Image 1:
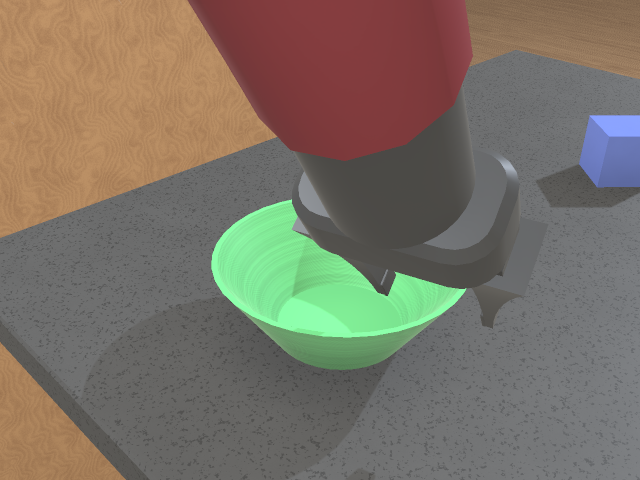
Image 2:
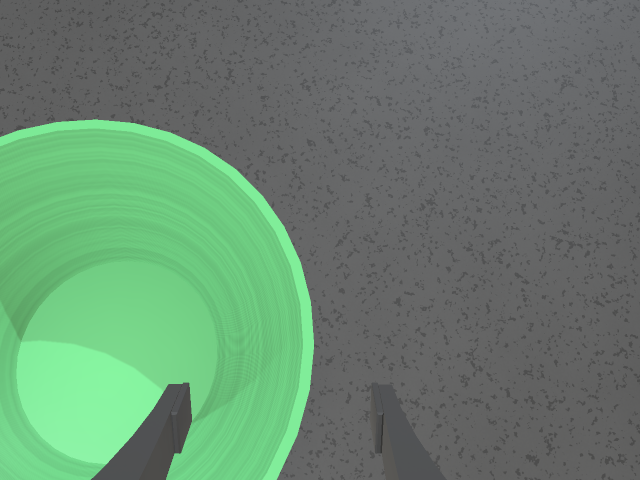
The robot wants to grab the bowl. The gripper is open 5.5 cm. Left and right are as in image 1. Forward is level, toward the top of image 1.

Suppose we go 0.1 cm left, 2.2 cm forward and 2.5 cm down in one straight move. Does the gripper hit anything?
No
